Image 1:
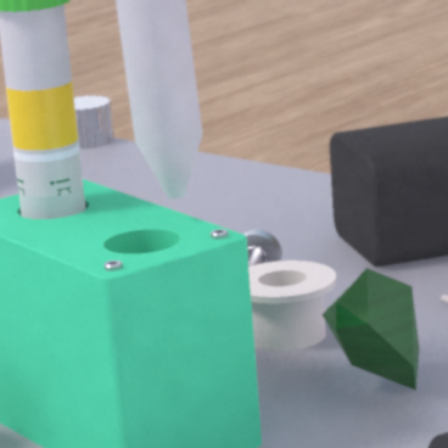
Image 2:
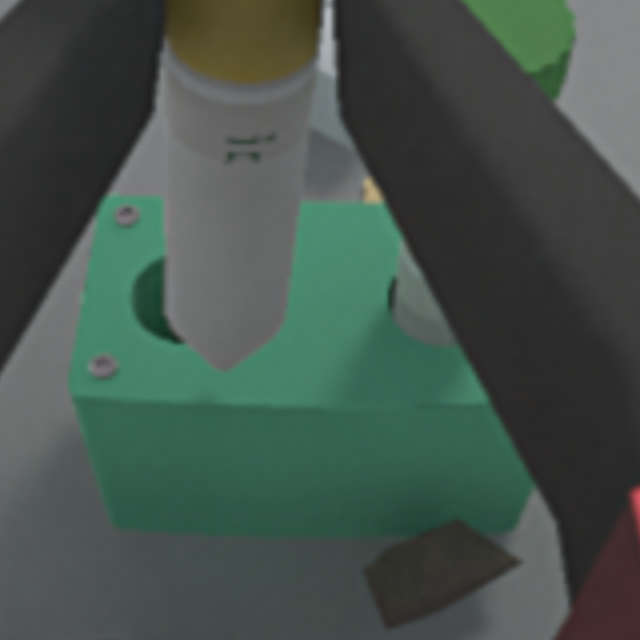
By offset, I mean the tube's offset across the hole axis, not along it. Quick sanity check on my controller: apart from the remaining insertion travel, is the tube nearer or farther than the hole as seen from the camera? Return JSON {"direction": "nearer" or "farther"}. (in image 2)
{"direction": "nearer"}

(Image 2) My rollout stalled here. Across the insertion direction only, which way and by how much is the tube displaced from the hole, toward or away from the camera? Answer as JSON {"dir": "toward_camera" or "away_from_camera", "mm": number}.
{"dir": "toward_camera", "mm": 17}

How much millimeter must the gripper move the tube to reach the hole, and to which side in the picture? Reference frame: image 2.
4 mm to the left

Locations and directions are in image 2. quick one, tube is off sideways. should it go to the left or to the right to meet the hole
to the left

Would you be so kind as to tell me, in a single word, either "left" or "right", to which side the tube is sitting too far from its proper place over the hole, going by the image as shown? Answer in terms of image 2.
right

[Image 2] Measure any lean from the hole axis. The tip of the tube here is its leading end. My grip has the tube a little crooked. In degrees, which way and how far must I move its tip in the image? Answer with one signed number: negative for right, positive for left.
-4°
